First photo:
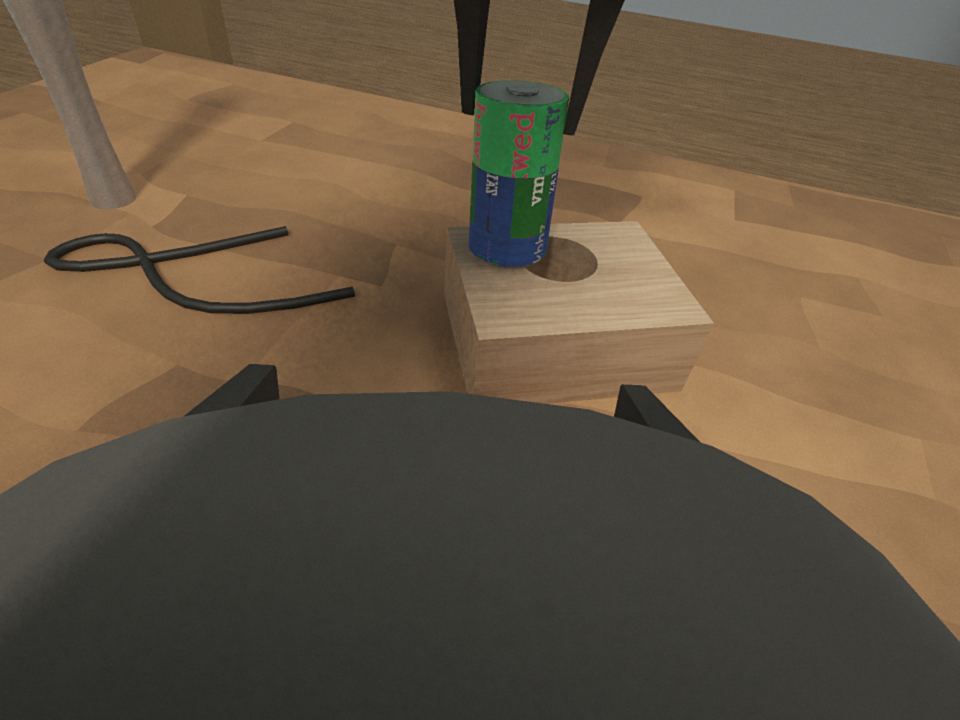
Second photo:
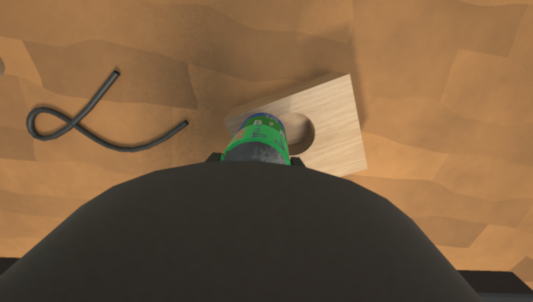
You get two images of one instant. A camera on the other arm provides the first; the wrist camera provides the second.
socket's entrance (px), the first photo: [557, 258]

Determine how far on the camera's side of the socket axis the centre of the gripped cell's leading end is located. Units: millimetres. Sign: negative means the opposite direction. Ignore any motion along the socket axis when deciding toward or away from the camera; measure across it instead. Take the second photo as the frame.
3.3

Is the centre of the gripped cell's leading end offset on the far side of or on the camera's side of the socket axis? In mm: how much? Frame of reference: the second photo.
camera's side, 3.3 mm
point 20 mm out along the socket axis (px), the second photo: [295, 145]
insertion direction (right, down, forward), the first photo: [-0.08, 0.72, 0.69]

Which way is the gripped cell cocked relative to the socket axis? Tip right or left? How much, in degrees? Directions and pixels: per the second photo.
right, 1 degree

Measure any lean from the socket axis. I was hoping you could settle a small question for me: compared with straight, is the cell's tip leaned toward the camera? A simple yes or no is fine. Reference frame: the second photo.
No
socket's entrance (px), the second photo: [292, 135]
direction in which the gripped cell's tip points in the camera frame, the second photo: [0.04, -0.35, 0.94]
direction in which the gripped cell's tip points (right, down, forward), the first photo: [-0.05, 0.77, 0.64]
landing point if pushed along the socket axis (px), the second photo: [262, 134]
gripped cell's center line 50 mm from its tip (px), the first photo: [519, 124]
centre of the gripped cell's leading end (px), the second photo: [262, 134]
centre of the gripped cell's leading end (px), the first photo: [507, 247]
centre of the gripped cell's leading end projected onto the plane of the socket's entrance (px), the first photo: [507, 249]
